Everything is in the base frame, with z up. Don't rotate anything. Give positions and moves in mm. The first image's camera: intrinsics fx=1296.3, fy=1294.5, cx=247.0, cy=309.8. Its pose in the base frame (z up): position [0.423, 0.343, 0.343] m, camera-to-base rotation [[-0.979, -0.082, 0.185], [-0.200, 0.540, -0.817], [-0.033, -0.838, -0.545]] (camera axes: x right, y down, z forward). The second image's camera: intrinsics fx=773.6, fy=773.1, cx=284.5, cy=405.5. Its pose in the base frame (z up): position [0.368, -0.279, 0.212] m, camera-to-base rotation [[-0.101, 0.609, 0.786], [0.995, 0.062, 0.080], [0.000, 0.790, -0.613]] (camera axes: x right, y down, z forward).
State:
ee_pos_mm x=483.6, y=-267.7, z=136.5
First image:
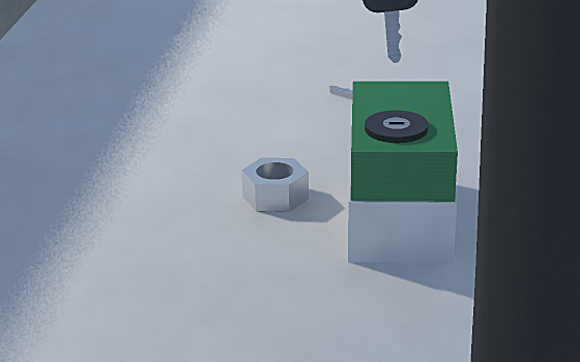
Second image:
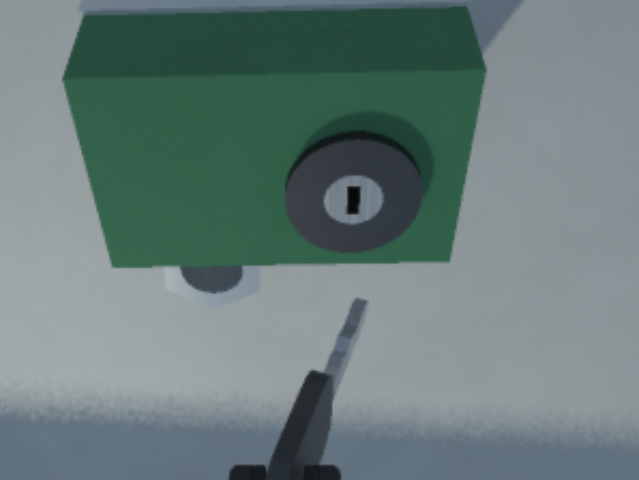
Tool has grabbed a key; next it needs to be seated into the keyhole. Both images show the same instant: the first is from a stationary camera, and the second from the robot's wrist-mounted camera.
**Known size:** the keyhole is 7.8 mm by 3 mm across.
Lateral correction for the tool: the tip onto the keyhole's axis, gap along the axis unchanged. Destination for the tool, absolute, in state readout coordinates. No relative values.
x=482.6, y=-267.9, z=136.5
